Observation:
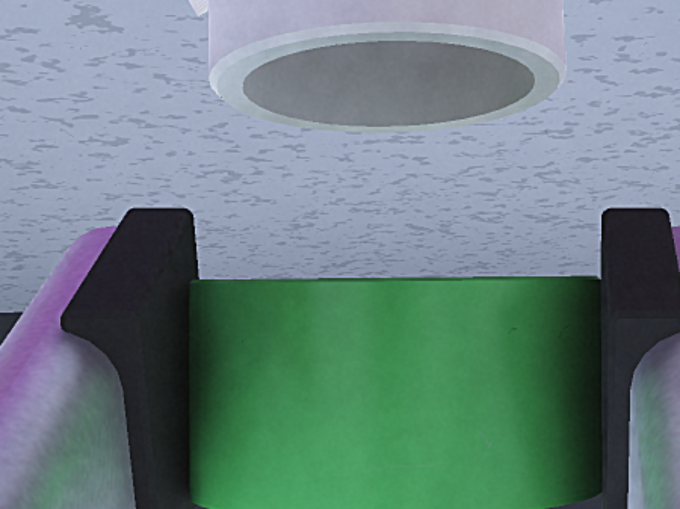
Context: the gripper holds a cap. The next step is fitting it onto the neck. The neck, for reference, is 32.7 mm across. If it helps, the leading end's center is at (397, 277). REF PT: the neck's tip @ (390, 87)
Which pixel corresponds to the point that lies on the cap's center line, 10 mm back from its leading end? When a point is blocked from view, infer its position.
(398, 387)
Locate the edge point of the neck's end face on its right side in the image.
(558, 83)
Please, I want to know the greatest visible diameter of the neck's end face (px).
341
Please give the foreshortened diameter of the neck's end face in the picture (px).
100
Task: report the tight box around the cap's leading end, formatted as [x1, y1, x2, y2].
[191, 275, 599, 280]
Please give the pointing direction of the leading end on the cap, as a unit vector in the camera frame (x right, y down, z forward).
[-0.01, -1.00, 0.04]
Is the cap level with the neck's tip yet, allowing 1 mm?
no
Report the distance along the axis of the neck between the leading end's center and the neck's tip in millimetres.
17.4 mm
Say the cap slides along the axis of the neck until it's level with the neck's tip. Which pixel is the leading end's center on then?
(391, 96)
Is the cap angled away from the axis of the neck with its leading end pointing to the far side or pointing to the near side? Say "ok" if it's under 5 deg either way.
near side
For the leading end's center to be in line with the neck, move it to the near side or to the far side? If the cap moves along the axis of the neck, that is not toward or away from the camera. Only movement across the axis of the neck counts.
near side
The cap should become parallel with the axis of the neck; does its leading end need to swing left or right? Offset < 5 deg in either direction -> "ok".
ok
